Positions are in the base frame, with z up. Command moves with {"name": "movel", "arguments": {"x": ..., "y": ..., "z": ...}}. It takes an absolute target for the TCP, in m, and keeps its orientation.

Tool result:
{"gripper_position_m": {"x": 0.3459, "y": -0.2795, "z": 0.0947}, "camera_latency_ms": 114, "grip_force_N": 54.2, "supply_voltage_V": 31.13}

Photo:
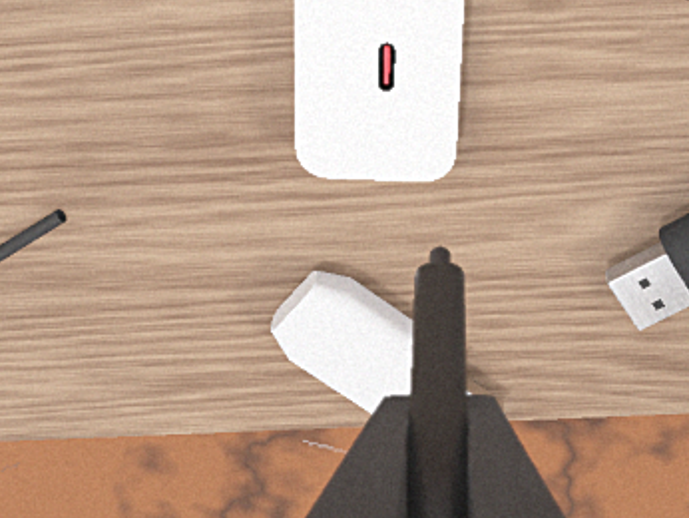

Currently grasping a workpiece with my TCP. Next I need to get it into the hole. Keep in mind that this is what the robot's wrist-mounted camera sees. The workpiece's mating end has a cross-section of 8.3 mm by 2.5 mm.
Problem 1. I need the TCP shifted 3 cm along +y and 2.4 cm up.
{"name": "movel", "arguments": {"x": 0.3459, "y": -0.2495, "z": 0.1187}}
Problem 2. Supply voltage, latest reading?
31.13 V
